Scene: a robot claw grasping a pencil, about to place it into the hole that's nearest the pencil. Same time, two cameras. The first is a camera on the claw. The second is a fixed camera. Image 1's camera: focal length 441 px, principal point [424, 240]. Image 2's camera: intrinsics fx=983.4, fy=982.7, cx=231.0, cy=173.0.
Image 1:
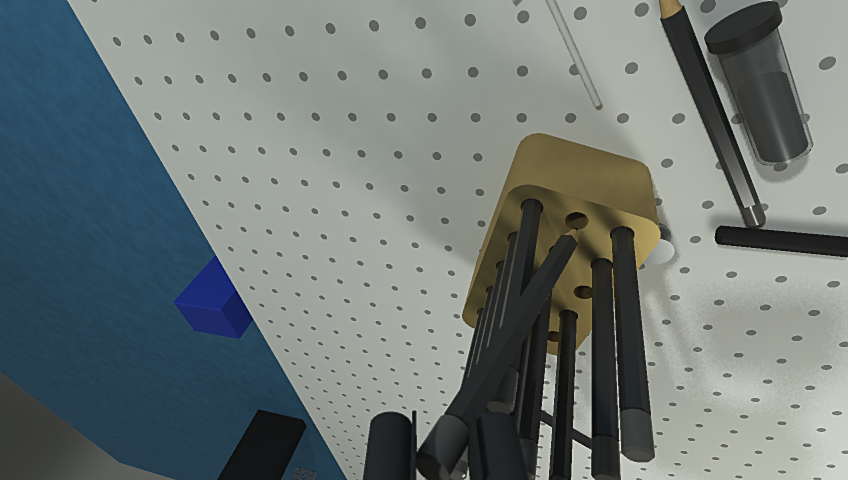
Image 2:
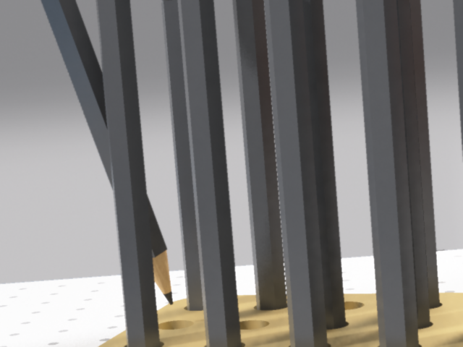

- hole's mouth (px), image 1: [576, 221]
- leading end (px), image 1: [576, 228]
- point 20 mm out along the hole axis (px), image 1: [575, 247]
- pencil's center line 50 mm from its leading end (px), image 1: [546, 277]
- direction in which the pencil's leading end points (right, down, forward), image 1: [0.50, -0.42, 0.75]
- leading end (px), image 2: [171, 304]
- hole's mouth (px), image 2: [174, 324]
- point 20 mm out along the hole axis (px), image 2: [169, 258]
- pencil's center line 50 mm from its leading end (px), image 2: [114, 150]
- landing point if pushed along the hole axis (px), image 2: [173, 324]
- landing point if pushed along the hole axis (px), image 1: [576, 220]
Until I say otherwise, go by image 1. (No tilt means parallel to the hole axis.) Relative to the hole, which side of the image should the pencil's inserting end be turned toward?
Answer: Left
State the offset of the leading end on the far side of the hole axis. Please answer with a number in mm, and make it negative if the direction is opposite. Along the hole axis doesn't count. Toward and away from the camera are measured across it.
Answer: -0.4
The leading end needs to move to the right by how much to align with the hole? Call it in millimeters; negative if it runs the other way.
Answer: 0.0
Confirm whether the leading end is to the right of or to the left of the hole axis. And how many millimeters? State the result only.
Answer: 0.0 mm
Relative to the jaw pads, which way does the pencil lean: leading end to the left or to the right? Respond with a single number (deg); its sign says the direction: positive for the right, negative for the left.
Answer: 30
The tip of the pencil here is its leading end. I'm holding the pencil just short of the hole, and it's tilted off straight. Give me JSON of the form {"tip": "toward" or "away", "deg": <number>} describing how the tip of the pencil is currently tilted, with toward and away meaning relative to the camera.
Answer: {"tip": "away", "deg": 14}
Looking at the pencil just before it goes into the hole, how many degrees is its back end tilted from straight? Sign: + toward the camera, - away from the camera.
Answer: +14°
